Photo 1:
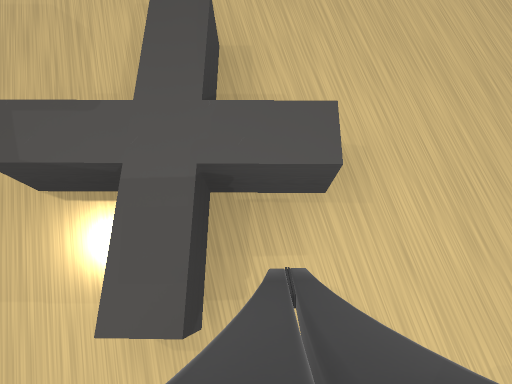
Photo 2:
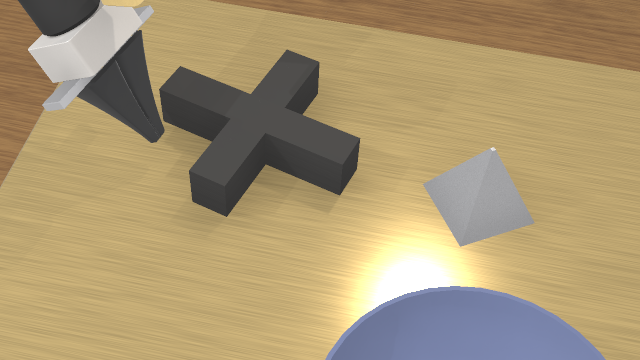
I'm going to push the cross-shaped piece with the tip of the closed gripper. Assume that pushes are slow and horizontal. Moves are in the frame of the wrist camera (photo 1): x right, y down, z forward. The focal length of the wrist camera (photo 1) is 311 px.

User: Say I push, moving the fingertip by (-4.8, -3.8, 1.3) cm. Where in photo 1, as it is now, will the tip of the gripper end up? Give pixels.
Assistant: (164, 171)

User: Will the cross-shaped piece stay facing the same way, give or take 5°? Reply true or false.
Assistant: false
